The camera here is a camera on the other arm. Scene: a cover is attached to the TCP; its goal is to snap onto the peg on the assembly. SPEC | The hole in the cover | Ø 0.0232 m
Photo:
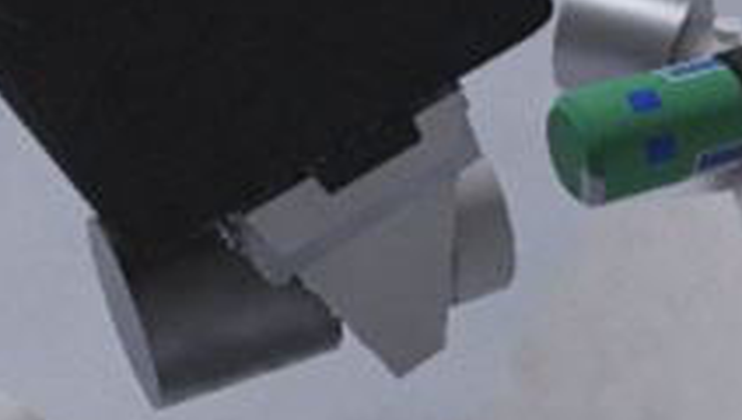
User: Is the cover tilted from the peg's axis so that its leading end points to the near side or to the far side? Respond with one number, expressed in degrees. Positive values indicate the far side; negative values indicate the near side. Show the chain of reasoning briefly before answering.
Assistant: If it were straight, the cover would be seen about 72° from end-on
It's seen about 72° from end-on
Its tail end leans 72 - 72 = 0°
Final answer: 0

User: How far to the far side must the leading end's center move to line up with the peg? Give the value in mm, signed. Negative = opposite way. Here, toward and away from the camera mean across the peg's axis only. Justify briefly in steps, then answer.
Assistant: Leading end at (477, 205), peg at (567, 154)
Gap along the axis ≈ 18.0 mm
Pushed straight on, it lands at (570, 179)
Its miss has a component of 4.2 px to the far side
Scale that way ≈ 2.07 px/mm
Offset = 4.2 / 2.07 = 2.0 mm
Final answer: -2.0

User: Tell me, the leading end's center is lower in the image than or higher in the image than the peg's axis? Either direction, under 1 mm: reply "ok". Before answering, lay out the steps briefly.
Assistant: Leading end at (477, 205), peg at (567, 154)
Gap along the axis ≈ 18.0 mm
Pushed straight on, it lands at (570, 179)
Its miss has a component of 25.5 px toward the bottom of the picture
Scale that way ≈ 5.53 px/mm
Offset = 25.5 / 5.53 = 4.6 mm
Final answer: Lower

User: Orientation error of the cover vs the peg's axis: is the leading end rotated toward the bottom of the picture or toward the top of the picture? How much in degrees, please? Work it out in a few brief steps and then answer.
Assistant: Leading end at (477, 205)
50 mm back along its center line: (180, 296)
If it were straight, that would be at (178, 289)
The difference has a component of 7.8 px toward the bottom of the picture
At about 6.32 px/mm, that's 7.8 / 6.32 = 1.2 mm
Its tail end leans asin(1.2 / 50) = 1° that way, so its leading end points toward the top of the picture
Final answer: 1° up

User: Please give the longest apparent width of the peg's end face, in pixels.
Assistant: 97

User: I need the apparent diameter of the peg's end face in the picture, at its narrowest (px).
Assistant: 36

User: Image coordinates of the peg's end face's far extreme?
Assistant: (550, 159)

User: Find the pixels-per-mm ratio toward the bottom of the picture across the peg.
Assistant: 5.6
